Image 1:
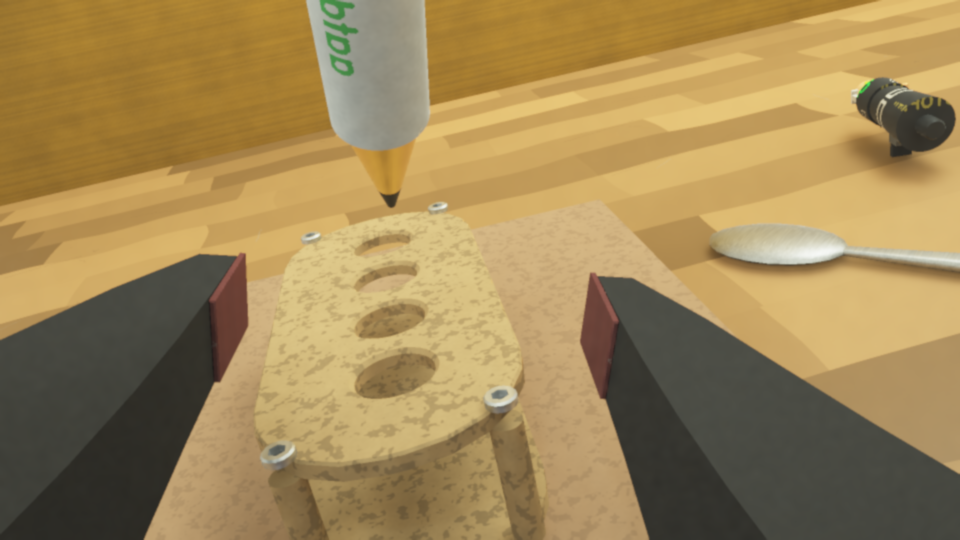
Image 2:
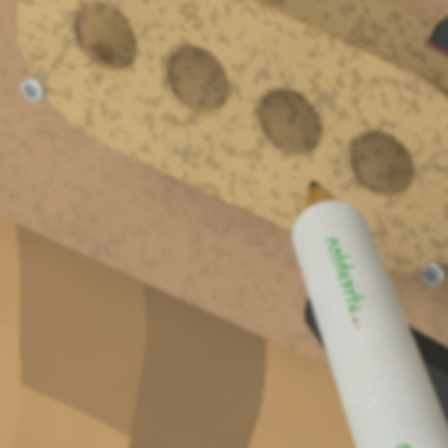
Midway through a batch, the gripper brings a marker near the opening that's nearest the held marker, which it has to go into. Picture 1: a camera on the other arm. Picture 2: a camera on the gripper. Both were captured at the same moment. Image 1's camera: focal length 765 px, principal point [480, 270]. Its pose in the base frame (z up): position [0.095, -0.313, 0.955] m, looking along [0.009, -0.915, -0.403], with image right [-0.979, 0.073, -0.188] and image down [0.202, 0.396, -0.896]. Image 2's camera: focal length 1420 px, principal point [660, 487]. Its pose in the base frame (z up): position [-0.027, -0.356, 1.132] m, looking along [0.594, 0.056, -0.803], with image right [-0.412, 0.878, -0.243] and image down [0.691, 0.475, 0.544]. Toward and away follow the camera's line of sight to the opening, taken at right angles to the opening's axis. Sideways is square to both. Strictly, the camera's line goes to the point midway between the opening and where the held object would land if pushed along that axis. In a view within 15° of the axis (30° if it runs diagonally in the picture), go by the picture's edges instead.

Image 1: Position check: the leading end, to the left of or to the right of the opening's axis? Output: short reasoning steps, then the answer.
Leading end at [391, 204], opening at [393, 371]
Gap along the axis ≈ 25.4 mm
Pushed straight in, it lands at [429, 353]
Its miss has a component of 38.7 px to the right
Scale that way ≈ 6.42 px/mm
Offset = 38.7 / 6.42 = 6.0 mm
So: right
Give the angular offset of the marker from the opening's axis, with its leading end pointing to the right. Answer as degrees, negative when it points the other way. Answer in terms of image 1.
-4
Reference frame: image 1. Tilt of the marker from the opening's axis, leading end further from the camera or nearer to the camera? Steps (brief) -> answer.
If it were straight, the marker would be seen about 72° from end-on
It's seen about 39° from end-on
Its back end leans 72 - 39 = 33° nearer to the camera, so its leading end points further from the camera
So: further
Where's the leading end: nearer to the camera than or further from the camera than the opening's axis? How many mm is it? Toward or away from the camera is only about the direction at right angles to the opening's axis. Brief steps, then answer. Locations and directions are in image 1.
Image 1: leading end at [391, 204], opening at [393, 371]
Image 2: leading end at [313, 183], opening at [380, 166]
Let g be the gap along the axis, d the offset away from image 1's camera, and s the offset to the right in image 1
s ≈ 6.0 mm
In image 1 it looks 23.3 mm out along the axis: 0.87 g + 0.49 d - 0.01 s = 23.3
In image 2 it looks -5.4 mm across the axis (down is positive): -0.85 d - 0.52 s = -5.4
Solving: g = 25.3 mm, d = 2.7 mm
So: further, 2.7 mm
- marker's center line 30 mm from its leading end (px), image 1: [370, 38]
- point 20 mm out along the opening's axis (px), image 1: [361, 254]
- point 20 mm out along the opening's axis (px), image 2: [335, 207]
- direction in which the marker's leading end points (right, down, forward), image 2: [-0.34, -0.61, 0.71]
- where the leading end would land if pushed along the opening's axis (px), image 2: [373, 132]
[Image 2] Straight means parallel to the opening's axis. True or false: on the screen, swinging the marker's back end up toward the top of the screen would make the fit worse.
False
